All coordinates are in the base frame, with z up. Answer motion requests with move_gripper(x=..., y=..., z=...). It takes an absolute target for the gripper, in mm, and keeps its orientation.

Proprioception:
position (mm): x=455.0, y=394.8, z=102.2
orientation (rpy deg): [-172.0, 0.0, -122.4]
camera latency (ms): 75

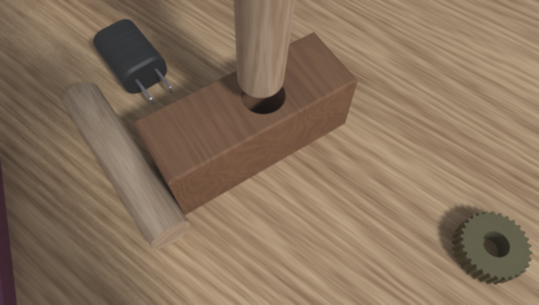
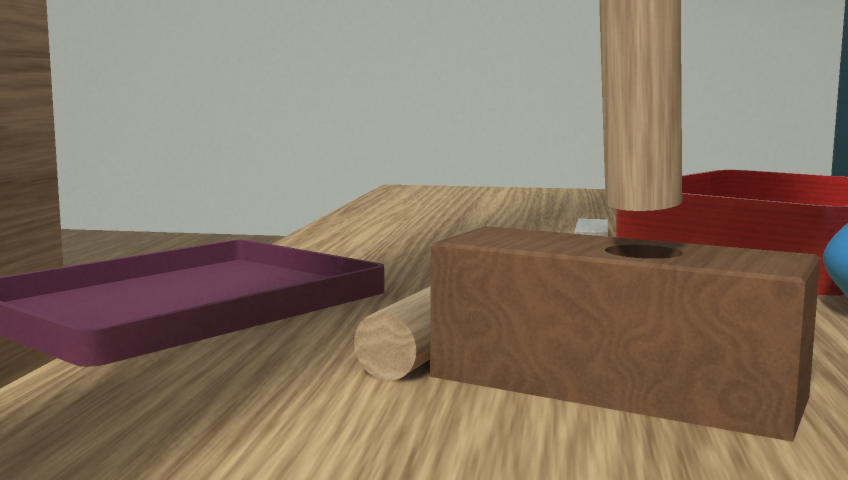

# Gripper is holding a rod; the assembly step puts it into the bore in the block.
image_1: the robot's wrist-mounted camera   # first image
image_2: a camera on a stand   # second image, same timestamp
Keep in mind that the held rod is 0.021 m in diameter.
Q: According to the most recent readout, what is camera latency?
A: 75 ms

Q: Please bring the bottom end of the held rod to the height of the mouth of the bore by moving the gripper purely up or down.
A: move_gripper(x=455.0, y=394.8, z=88.1)
